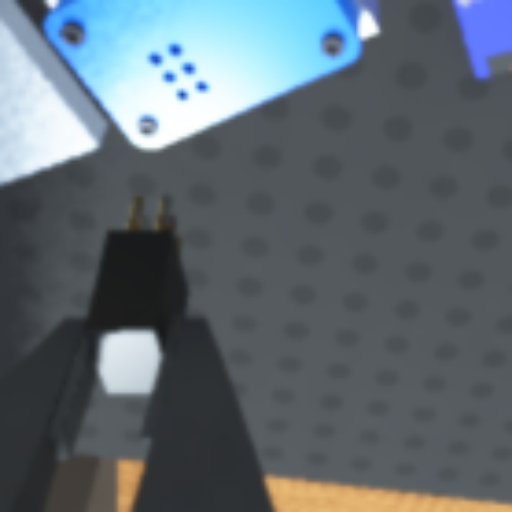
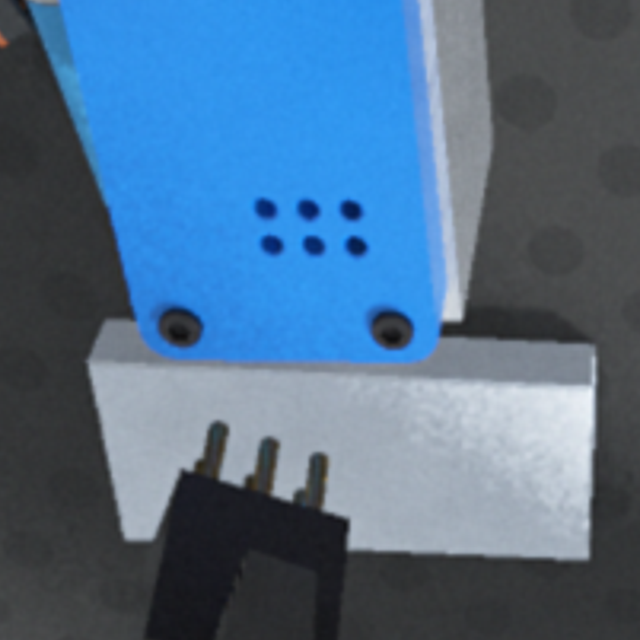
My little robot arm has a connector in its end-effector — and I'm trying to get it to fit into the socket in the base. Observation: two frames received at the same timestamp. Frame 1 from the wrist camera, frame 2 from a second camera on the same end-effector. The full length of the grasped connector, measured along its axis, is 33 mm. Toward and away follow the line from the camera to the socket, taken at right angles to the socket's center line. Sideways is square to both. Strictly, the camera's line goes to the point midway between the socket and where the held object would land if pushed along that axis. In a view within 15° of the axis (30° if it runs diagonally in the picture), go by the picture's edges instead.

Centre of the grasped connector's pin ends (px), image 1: x=158, y=220
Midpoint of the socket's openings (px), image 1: x=179, y=73
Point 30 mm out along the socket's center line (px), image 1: x=153, y=155
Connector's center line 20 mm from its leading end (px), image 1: x=142, y=301
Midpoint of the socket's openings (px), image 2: x=310, y=228
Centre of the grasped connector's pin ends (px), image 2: x=262, y=462
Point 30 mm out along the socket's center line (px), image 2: x=265, y=378
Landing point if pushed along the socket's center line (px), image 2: x=334, y=209
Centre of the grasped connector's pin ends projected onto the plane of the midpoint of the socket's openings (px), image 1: x=198, y=80
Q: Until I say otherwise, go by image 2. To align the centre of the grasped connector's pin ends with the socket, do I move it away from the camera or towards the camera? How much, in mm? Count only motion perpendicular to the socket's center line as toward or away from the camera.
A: 4 mm away
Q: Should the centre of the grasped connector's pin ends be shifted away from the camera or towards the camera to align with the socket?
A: Away
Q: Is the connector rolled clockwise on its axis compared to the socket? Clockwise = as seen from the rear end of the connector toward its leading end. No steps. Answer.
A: Yes
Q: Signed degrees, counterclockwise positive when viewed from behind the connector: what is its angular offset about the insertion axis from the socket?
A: -26
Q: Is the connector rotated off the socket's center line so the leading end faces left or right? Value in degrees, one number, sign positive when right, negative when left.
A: -4
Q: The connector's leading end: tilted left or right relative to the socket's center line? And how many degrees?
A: 4° left
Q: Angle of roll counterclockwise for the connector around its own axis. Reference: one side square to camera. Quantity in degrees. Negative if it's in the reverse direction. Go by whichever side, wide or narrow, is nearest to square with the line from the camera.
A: -10
